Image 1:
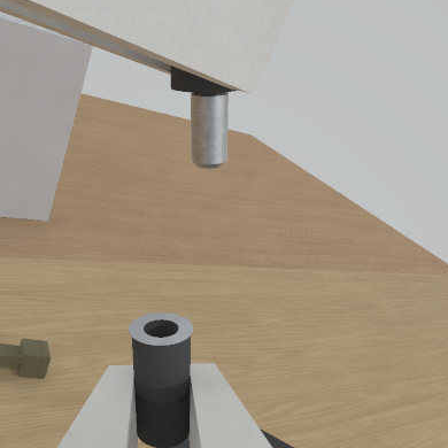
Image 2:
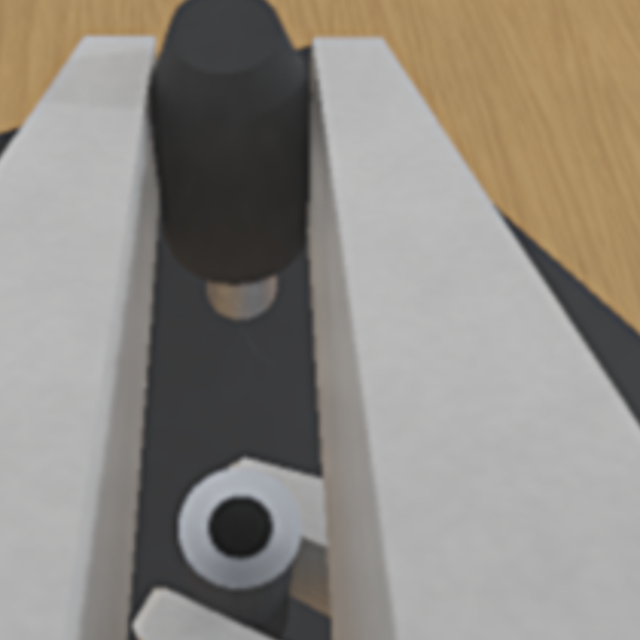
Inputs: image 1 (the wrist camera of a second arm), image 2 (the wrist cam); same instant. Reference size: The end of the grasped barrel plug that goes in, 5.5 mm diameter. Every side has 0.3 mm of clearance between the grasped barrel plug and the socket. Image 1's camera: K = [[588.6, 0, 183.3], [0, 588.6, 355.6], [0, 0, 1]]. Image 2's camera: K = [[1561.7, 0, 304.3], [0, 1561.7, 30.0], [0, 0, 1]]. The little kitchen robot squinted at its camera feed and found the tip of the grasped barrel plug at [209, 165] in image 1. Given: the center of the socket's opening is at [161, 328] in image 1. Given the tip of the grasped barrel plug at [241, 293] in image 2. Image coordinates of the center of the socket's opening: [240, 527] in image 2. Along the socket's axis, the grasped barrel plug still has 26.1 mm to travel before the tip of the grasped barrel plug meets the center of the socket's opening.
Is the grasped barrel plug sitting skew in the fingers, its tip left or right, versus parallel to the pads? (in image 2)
right
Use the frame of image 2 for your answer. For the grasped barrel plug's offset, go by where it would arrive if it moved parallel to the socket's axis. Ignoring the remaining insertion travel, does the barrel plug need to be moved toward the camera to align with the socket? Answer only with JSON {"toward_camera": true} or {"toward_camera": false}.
{"toward_camera": true}
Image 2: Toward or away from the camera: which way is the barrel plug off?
Away from the camera
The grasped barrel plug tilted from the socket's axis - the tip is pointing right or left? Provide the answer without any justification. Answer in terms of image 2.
right
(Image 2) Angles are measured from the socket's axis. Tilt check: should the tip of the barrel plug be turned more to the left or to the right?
left
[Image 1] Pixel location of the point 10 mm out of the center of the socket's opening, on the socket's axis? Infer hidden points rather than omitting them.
[160, 275]
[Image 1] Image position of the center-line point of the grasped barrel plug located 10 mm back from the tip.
[209, 95]
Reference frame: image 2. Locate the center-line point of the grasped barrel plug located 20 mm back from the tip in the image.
[232, 153]
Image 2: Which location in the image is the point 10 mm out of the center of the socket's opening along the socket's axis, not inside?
[241, 482]
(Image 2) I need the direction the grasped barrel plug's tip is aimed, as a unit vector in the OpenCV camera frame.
[0.00, 0.63, 0.78]
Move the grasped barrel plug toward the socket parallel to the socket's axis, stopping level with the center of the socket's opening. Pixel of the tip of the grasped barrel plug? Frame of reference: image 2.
[239, 431]
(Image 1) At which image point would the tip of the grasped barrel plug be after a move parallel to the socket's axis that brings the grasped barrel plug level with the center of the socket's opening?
[205, 314]
